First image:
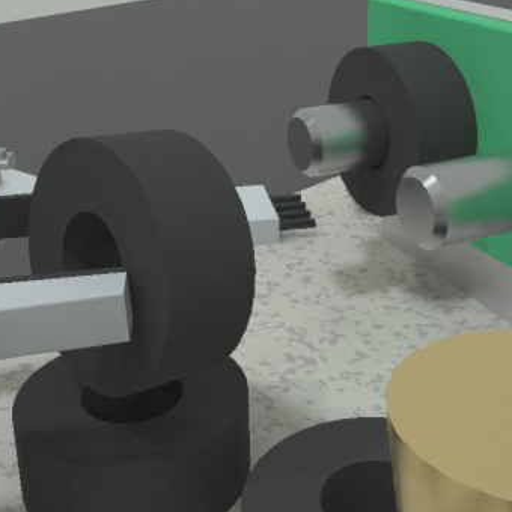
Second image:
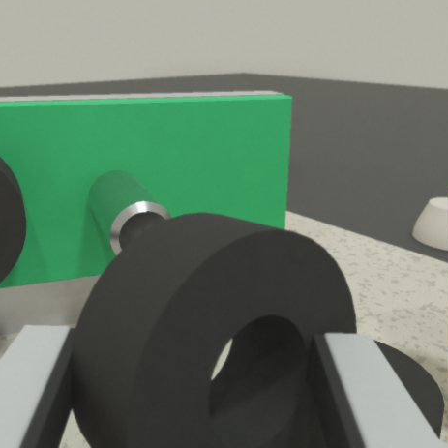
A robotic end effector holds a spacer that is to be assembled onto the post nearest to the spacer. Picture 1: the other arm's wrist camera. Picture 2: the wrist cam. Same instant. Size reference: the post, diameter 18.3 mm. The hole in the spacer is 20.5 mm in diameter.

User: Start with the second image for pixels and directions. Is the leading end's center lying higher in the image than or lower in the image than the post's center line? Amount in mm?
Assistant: 0.2 mm lower
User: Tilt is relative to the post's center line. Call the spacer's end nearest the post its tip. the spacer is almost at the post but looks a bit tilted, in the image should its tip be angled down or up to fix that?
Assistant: its tip should be angled up.
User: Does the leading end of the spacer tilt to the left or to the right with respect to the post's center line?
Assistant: left
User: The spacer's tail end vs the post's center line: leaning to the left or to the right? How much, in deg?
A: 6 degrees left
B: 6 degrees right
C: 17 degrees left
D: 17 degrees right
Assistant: D
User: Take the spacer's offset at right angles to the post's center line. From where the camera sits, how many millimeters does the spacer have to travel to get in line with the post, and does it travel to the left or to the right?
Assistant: 5.3 mm, to the right
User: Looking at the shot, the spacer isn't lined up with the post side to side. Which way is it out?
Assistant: Left
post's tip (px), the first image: x=414, y=209
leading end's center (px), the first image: x=176, y=249
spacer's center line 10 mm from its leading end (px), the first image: x=132, y=259
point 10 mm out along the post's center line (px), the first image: x=374, y=218
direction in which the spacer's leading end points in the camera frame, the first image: [0.72, -0.11, 0.68]
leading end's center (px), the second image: x=189, y=340
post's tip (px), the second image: x=144, y=236
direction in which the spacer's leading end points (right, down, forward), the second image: [-0.60, -0.06, 0.80]
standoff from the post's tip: 51.8 mm
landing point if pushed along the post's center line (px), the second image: x=125, y=239
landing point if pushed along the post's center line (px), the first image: x=400, y=203
